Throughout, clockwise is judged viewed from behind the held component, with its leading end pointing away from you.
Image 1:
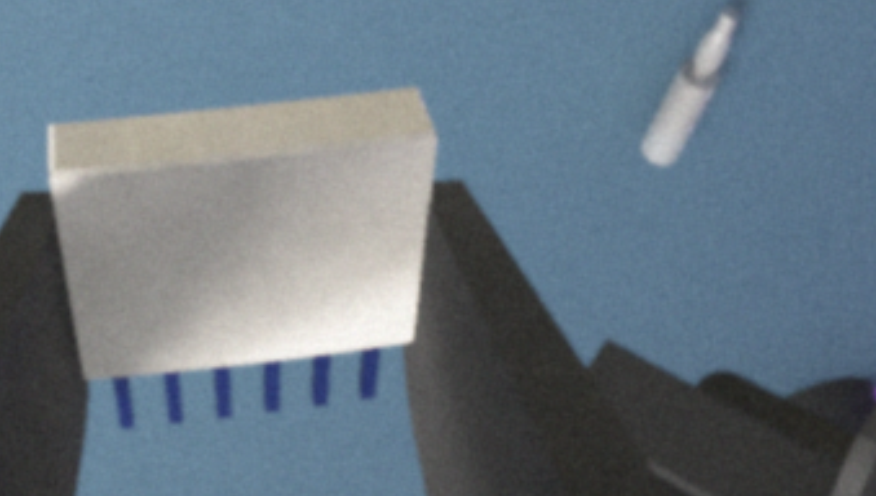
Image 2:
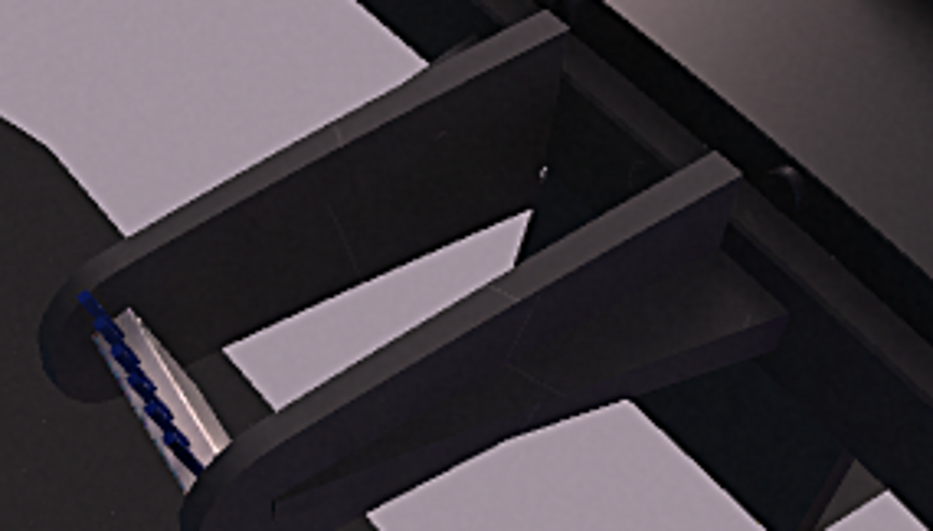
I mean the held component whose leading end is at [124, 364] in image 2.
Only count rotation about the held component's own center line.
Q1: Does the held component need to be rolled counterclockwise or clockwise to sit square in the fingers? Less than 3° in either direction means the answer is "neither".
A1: clockwise
